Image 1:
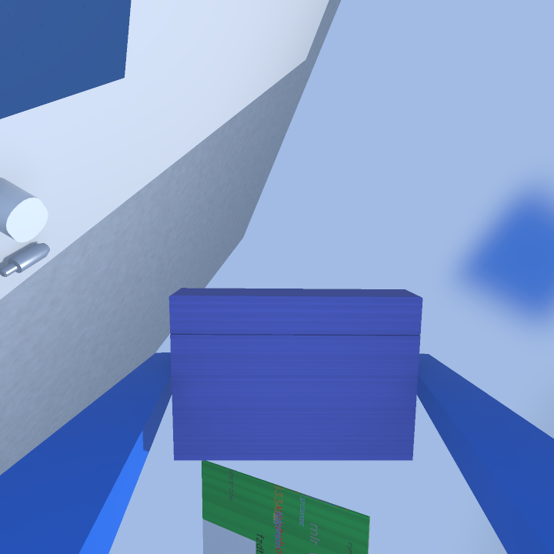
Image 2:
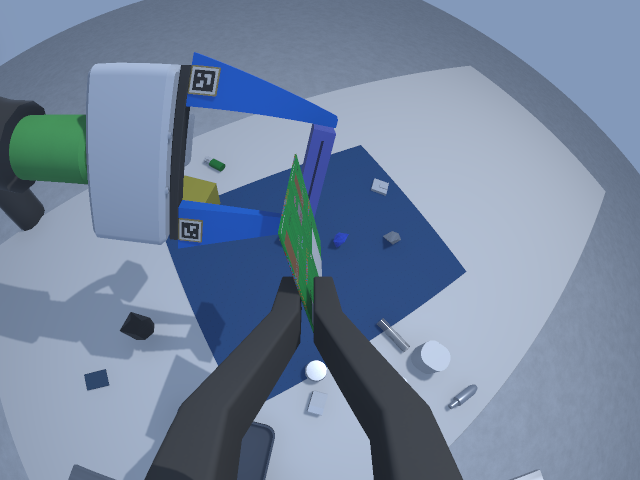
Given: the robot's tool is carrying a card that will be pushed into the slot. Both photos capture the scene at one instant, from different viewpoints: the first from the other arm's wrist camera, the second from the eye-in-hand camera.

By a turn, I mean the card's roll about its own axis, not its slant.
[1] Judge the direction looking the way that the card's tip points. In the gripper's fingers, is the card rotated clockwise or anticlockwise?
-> anticlockwise
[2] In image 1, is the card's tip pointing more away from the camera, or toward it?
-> toward
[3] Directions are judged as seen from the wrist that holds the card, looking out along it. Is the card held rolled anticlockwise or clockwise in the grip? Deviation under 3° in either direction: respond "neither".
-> anticlockwise
